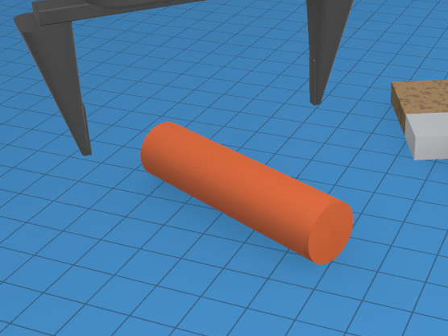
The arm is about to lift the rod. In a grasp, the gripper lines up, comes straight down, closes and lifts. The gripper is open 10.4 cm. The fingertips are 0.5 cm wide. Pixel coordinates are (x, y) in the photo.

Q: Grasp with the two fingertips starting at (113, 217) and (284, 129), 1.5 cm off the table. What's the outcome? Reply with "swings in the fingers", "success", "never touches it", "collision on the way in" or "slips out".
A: success
